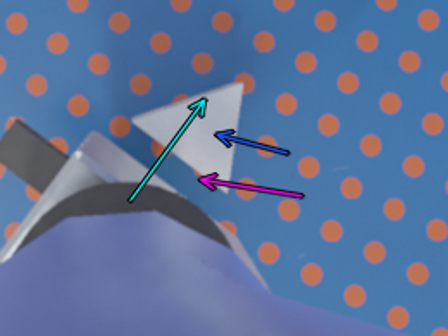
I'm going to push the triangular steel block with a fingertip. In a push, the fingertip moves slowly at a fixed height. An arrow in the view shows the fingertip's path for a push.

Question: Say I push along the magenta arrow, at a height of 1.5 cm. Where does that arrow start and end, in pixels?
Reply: From (301, 195) to (201, 179)

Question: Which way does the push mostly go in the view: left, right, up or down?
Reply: left

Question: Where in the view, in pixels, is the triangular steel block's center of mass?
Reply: (198, 129)

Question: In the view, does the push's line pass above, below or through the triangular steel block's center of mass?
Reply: Below it

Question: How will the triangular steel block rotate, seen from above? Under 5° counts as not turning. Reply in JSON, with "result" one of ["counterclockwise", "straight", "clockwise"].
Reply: {"result": "clockwise"}
